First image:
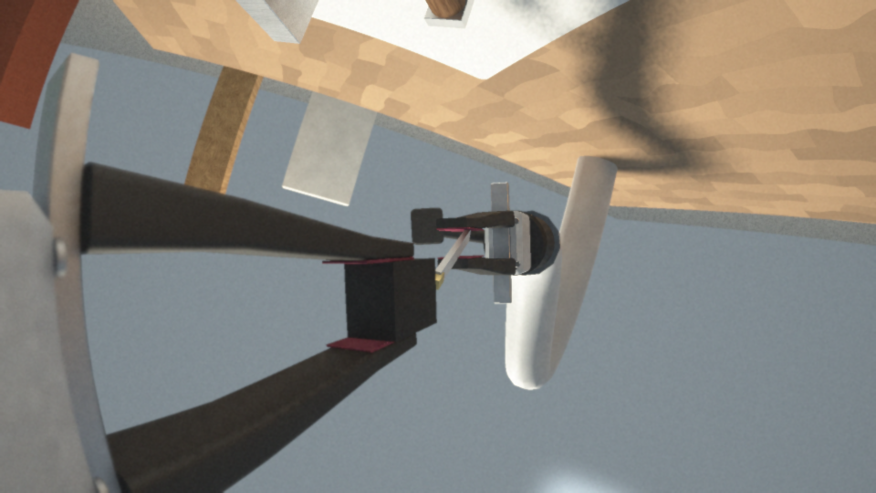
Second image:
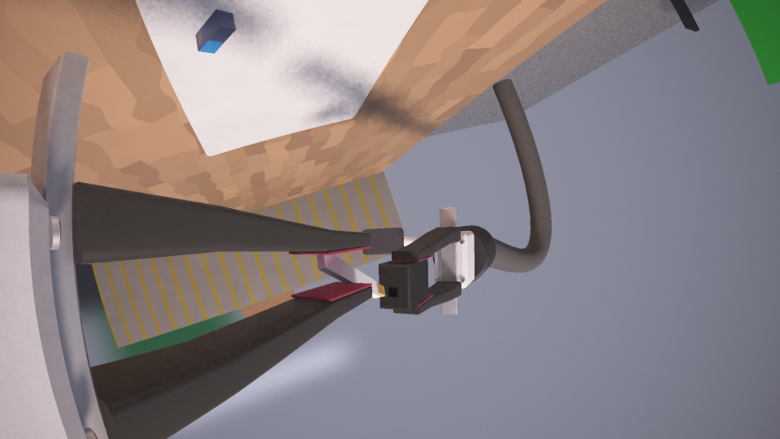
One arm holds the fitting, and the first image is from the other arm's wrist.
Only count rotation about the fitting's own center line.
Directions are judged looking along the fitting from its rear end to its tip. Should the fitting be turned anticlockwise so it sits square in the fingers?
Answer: no
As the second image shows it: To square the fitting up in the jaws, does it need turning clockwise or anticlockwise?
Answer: clockwise
